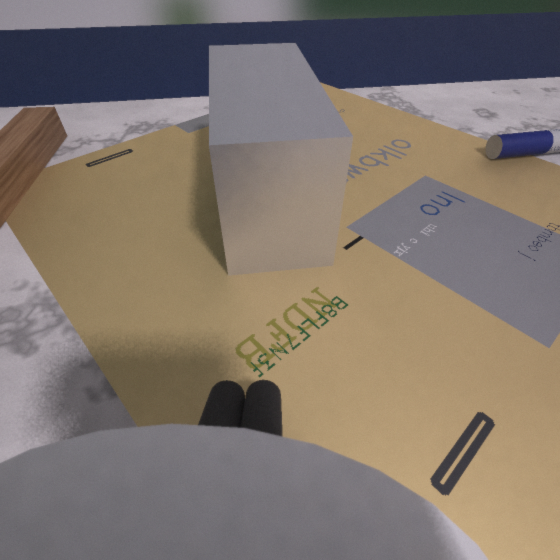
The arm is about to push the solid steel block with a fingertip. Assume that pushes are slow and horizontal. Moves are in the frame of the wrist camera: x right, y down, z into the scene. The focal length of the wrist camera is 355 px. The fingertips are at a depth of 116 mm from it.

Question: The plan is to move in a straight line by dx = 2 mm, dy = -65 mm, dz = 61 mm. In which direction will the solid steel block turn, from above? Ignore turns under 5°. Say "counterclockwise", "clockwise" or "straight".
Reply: straight

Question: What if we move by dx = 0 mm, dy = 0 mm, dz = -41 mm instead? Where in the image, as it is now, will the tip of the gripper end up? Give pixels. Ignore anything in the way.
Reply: [226, 470]

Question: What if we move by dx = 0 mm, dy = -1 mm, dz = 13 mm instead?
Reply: [249, 387]

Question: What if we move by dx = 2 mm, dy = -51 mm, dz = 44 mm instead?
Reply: [258, 256]
